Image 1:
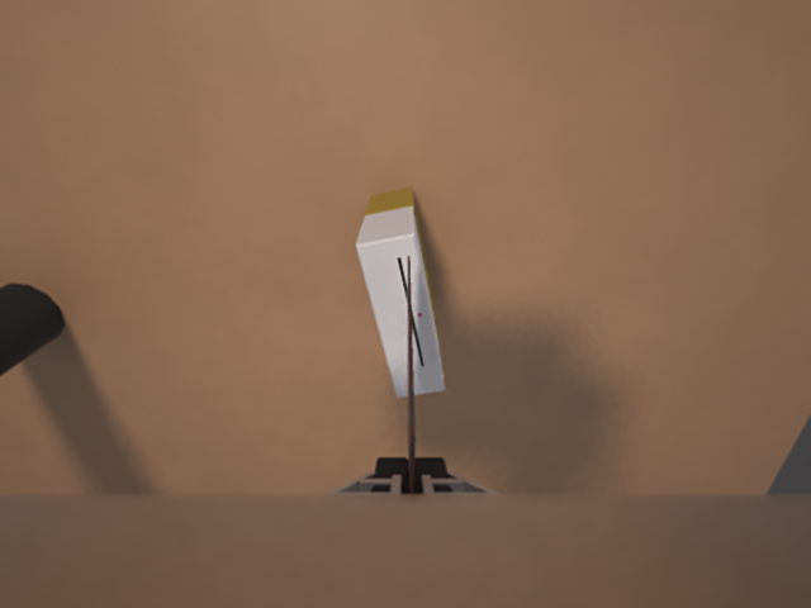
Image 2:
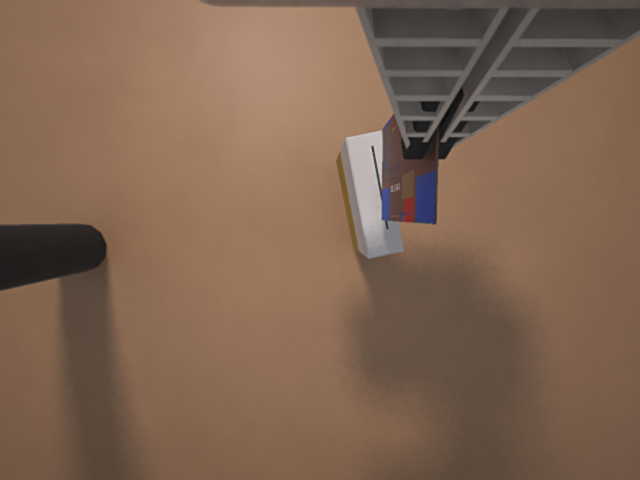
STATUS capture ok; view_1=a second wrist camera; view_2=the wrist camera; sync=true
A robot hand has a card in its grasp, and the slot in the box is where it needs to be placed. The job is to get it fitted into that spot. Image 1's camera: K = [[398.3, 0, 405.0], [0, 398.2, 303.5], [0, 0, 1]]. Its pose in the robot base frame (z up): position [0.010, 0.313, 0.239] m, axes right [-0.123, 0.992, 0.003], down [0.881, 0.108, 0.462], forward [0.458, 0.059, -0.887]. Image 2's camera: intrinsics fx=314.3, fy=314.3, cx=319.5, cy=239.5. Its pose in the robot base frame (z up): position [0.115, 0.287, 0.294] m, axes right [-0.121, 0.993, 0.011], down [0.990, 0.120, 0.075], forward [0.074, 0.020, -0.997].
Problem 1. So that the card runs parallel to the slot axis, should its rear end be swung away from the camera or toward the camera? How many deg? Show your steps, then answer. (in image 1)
If it were straight, the card would be seen about 30° from end-on
It's seen about 30° from end-on
Its rear end leans 30 - 30 = 0°
Final answer: 0°
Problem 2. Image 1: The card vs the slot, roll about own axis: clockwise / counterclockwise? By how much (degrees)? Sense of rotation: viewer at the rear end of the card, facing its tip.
Clockwise, 11°
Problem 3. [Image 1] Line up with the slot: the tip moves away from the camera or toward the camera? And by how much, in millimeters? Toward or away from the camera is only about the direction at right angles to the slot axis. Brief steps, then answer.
Image 1: tip at (408, 320), slot at (411, 316)
Image 2: tip at (382, 174), slot at (380, 188)
Let g be the gap along the axis, d the offset away from image 1's camera, and s the offset to the right in image 1
s ≈ -1.4 mm
In image 1 it looks 1.8 mm out along the axis: 0.49 g + 0.87 d + 0.01 s = 1.8
In image 2 it looks -6.4 mm across the axis (down is positive): 0.93 d + 0.38 s = -6.4
Solving: g = 14.9 mm, d = -6.3 mm
Final answer: Away, 6.3 mm
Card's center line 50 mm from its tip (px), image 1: (409, 410)
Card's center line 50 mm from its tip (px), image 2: (406, 160)
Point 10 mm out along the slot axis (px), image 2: (383, 186)
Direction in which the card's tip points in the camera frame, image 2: [-0.01, -0.08, 1.00]
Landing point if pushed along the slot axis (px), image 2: (377, 178)
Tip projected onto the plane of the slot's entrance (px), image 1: (408, 302)
